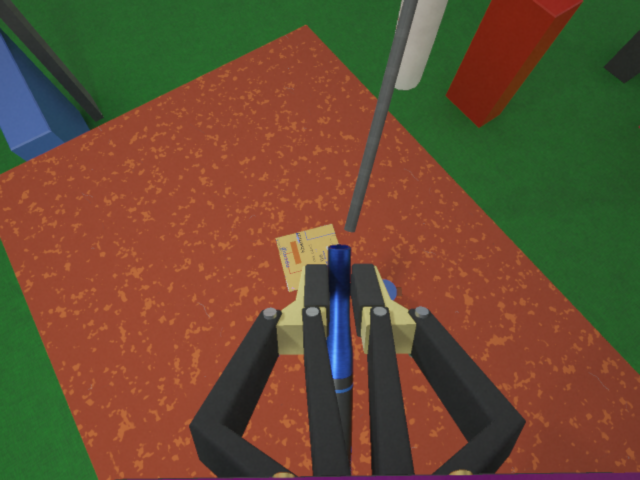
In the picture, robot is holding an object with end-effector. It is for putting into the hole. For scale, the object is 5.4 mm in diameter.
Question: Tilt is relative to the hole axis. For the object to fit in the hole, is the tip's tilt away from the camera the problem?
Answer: Yes

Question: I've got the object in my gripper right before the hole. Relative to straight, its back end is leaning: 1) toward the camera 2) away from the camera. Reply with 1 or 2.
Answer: 1

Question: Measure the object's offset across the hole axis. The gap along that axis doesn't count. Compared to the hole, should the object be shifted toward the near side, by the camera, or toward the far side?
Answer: Toward the near side, 8 mm.

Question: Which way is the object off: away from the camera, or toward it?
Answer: away

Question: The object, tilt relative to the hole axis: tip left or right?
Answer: Left

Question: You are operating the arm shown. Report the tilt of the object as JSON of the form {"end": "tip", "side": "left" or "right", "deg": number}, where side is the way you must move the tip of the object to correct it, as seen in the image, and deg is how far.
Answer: {"end": "tip", "side": "right", "deg": 13.2}

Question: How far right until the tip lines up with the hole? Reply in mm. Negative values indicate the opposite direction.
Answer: -5

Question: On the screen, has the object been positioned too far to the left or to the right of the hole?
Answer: It has been positioned too far to the right.

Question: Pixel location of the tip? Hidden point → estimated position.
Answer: [349, 230]

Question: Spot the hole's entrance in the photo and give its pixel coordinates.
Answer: [339, 246]

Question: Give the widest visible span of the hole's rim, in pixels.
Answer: 18 px

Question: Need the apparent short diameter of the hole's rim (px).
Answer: 4 px

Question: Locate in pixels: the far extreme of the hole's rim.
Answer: [339, 244]

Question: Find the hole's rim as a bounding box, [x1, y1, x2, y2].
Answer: [330, 244, 348, 249]

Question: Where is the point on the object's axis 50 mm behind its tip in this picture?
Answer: [379, 119]

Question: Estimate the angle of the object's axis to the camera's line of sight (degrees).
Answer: 73.7 deg

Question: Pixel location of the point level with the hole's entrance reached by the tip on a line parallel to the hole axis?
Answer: [349, 243]

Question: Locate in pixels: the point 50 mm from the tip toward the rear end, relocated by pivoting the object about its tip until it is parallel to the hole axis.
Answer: [351, 117]
